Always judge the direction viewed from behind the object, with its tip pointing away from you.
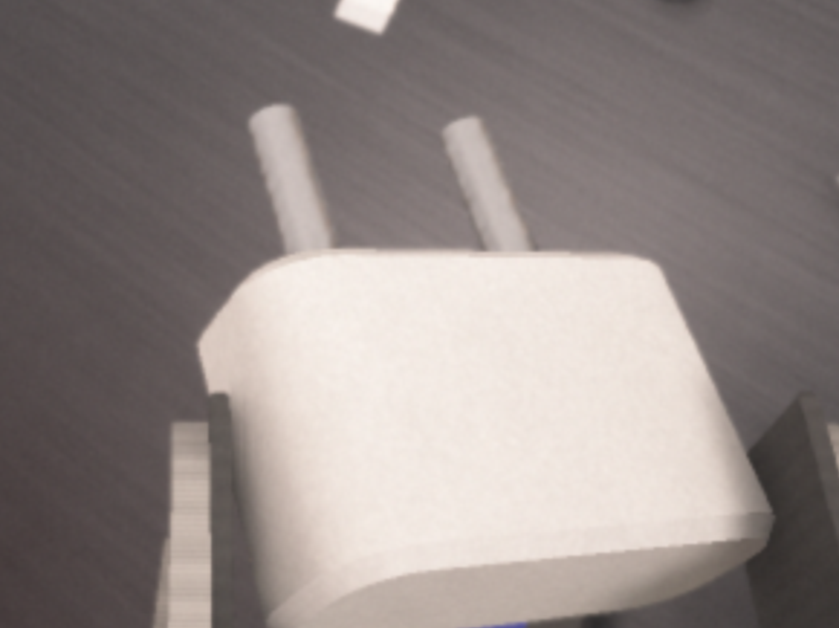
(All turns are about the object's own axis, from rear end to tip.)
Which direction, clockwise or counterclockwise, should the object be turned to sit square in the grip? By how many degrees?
22° counterclockwise

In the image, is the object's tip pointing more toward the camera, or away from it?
Away

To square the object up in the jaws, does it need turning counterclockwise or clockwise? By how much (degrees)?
22° counterclockwise
